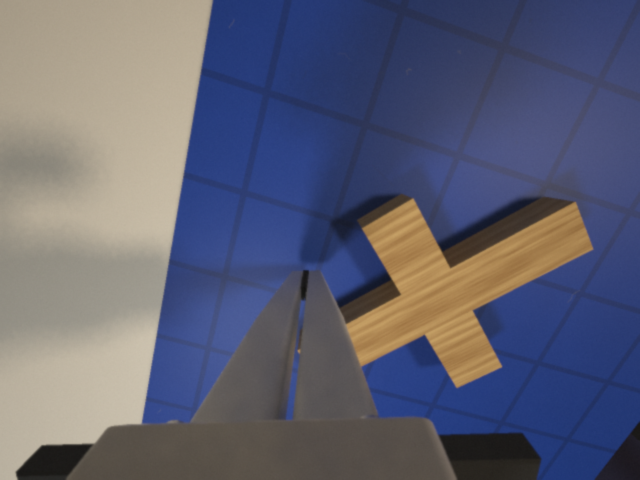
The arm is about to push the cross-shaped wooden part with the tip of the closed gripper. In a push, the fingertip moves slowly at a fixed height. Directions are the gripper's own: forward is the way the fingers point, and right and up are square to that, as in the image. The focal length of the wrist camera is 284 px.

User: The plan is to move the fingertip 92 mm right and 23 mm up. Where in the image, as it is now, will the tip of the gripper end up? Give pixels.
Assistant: [480, 230]

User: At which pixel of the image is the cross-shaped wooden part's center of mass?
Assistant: [430, 294]

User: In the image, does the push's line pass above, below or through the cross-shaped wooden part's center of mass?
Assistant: Above it

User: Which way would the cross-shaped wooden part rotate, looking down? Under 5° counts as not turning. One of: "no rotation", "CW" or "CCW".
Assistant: CW
